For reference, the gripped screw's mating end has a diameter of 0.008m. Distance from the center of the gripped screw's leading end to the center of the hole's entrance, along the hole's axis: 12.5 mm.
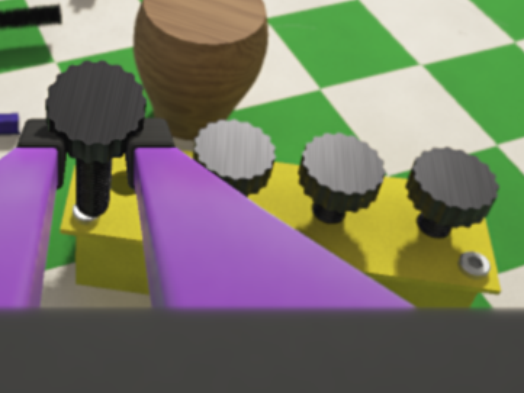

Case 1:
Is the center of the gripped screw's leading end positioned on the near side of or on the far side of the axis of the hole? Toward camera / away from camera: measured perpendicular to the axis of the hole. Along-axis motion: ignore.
near side
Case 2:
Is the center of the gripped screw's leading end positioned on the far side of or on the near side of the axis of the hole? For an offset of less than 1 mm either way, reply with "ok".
near side
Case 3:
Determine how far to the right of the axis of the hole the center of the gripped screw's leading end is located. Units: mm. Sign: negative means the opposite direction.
-7.6
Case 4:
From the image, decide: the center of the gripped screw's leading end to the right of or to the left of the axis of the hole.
left
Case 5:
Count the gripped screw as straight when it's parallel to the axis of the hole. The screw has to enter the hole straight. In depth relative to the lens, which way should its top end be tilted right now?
Away from the lens
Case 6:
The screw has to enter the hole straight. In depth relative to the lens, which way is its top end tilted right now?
Toward the lens
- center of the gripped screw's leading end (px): (92, 202)
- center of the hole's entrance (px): (125, 183)
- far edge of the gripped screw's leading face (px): (93, 187)
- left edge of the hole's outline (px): (108, 182)
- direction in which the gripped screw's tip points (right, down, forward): [-0.02, 0.58, 0.81]
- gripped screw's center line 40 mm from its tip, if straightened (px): (97, 73)
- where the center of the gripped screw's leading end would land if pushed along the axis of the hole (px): (91, 236)
